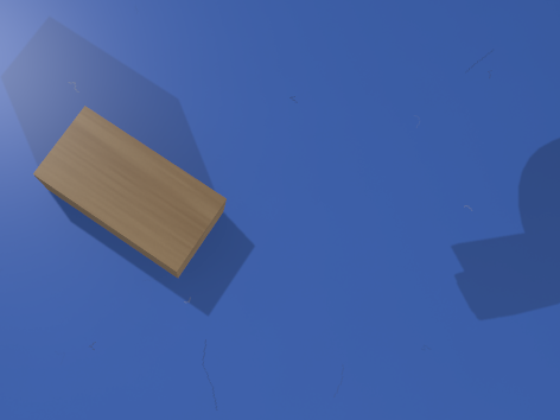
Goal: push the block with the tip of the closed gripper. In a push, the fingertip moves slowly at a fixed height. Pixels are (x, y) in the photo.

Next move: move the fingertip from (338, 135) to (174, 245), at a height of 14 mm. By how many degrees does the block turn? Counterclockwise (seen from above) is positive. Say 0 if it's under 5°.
-31
